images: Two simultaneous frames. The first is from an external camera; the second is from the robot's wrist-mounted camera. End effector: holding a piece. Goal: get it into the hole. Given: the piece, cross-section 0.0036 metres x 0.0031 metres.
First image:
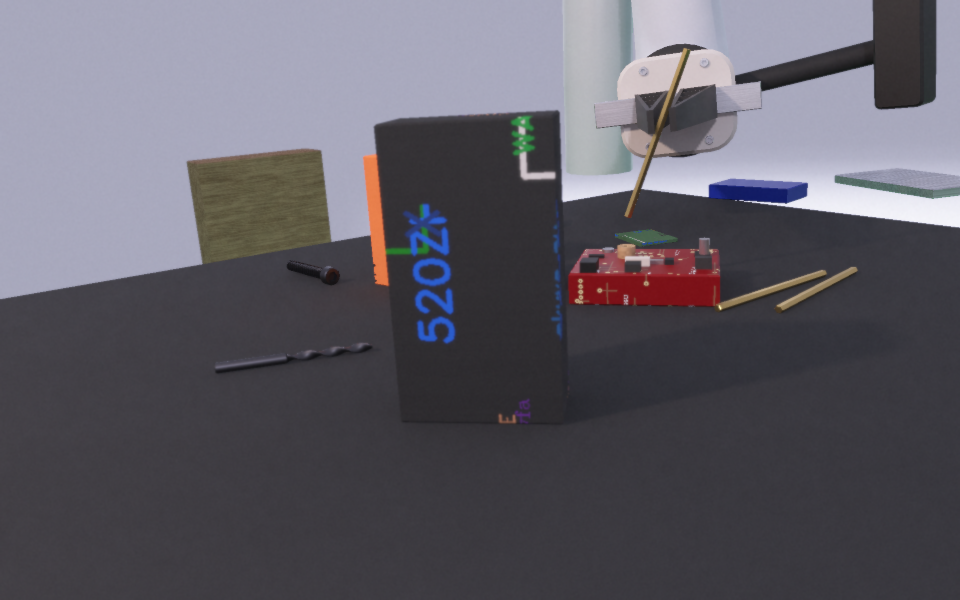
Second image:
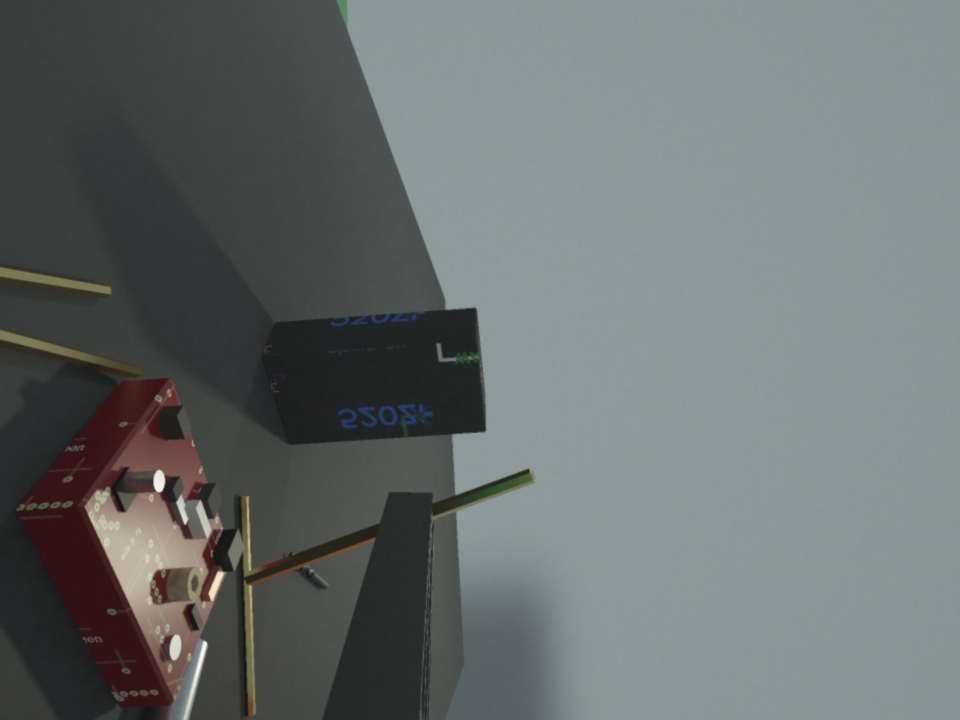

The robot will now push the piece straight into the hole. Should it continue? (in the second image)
Not yet. Swing the piece's rear end 14.4 degrees down in the image and 13.8 degrees away from the camera, pivoting on its tip. Shift the piece 0.6 mm away from the camera. Then guide it straight in.
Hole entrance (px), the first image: (626, 245)
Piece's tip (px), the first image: (627, 216)
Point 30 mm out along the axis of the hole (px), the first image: (625, 180)
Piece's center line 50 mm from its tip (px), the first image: (665, 110)
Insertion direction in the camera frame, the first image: [0.06, 0.96, 0.27]
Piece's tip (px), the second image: (247, 579)
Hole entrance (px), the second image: (195, 583)
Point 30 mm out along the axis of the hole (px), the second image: (314, 576)
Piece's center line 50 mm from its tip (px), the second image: (428, 513)
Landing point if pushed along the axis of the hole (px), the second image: (194, 582)
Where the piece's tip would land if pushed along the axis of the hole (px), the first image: (628, 245)

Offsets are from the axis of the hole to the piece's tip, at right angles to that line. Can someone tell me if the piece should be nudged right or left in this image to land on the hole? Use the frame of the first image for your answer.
It should be nudged left.

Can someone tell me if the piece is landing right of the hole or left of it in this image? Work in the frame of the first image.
It's landing right of it.
